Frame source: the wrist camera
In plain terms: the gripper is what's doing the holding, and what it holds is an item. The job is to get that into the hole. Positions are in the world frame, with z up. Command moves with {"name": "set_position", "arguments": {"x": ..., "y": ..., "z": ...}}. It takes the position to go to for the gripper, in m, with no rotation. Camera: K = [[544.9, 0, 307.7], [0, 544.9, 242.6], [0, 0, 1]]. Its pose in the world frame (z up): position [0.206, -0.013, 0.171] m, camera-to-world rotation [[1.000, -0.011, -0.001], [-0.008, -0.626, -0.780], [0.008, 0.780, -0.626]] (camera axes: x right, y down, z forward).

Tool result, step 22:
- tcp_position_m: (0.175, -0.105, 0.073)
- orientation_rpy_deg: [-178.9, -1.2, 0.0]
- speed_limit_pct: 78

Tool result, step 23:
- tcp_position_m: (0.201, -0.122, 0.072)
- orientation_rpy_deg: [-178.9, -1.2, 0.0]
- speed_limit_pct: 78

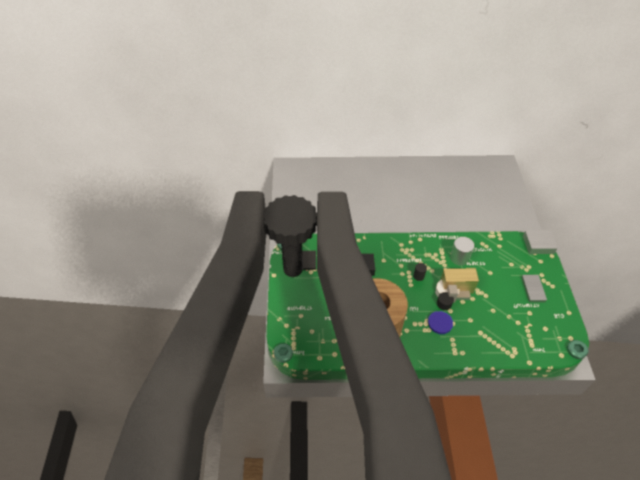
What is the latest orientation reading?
[-178.9, -1.2, 0.0]
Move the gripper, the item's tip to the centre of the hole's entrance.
{"name": "set_position", "arguments": {"x": 0.226, "y": -0.126, "z": 0.081}}
